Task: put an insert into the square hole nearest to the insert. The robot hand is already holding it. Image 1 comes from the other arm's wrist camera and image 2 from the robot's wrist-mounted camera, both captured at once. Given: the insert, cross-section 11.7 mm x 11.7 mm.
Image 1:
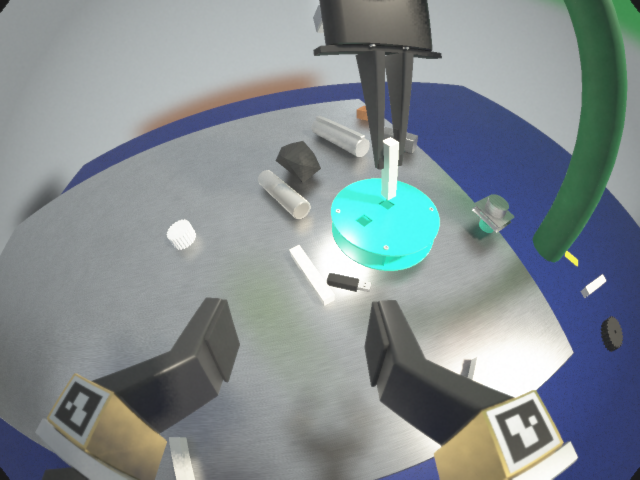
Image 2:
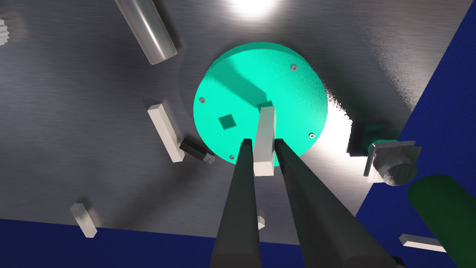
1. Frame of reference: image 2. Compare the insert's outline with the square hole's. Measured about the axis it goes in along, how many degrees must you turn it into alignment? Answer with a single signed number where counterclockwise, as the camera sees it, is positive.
+10 degrees
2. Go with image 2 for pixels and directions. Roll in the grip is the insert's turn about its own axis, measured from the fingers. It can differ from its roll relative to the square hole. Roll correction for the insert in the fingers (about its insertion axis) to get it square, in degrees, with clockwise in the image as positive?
11°
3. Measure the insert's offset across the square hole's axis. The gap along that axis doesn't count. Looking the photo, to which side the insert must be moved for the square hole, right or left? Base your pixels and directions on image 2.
Left
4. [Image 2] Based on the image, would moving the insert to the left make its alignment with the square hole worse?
No
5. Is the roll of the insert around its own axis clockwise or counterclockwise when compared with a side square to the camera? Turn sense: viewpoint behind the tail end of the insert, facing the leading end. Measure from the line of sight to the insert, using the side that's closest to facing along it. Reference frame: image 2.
counterclockwise
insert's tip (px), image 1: (388, 195)
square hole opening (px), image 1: (387, 204)
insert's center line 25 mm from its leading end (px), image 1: (389, 178)
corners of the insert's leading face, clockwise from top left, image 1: (381, 194), (389, 190), (395, 196), (387, 200)
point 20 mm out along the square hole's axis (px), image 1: (389, 190)
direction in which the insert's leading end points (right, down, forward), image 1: [0.16, 0.59, 0.79]
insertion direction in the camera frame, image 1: [0.07, 0.65, 0.76]
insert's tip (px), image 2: (268, 112)
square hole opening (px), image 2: (266, 109)
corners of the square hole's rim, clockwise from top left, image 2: (256, 105), (270, 100), (275, 113), (261, 117)
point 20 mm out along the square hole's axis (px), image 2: (267, 120)
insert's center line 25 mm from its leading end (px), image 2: (267, 128)
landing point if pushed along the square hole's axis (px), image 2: (268, 107)
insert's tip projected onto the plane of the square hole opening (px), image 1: (387, 202)
